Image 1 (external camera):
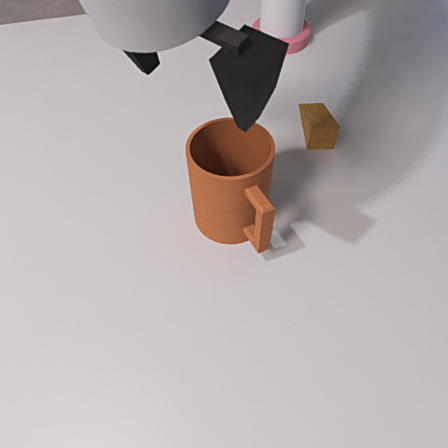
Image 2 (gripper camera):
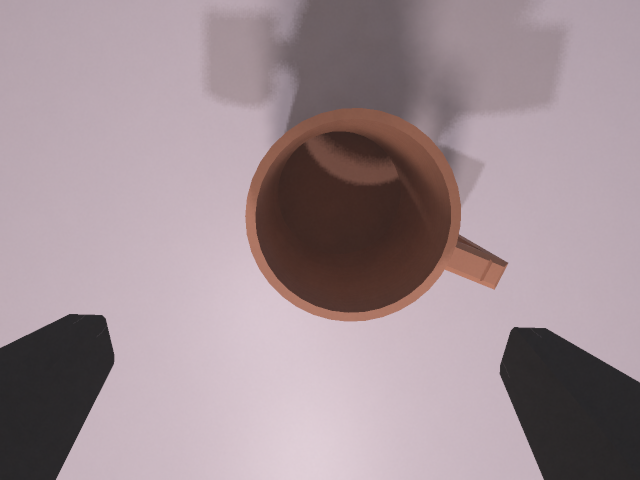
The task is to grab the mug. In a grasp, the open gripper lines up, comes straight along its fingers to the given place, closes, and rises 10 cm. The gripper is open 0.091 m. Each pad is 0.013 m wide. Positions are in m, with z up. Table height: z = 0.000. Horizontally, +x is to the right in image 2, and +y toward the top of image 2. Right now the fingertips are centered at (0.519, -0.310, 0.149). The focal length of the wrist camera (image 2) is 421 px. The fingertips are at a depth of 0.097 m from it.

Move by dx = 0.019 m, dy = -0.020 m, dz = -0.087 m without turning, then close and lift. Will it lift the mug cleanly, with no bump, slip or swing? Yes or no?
No
